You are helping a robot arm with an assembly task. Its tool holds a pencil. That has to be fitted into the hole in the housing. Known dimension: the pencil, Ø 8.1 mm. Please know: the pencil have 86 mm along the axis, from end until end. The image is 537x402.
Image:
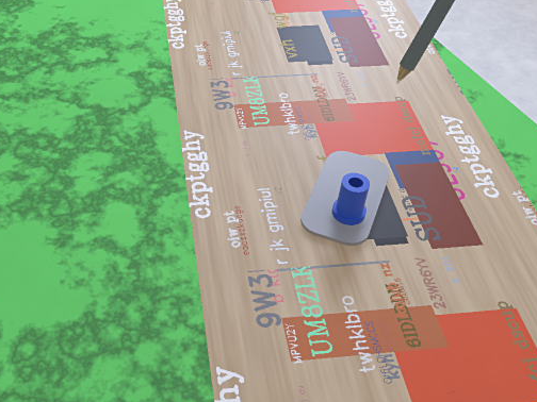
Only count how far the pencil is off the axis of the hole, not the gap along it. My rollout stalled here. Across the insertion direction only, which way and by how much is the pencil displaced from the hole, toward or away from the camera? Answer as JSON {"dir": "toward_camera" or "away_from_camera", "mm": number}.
{"dir": "away_from_camera", "mm": 6.2}
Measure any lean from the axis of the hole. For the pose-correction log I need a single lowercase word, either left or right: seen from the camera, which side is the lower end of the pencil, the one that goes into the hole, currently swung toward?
left
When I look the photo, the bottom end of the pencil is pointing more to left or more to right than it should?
left
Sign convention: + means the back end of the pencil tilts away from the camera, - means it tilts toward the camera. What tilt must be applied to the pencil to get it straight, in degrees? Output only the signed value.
-13.9
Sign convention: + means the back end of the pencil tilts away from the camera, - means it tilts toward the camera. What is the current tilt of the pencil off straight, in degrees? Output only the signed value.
+13.9
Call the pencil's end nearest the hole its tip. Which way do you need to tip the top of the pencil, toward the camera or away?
toward
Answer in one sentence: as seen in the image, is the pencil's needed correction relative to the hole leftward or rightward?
Its needed correction is leftward.
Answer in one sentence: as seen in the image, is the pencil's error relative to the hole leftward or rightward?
Its error is rightward.
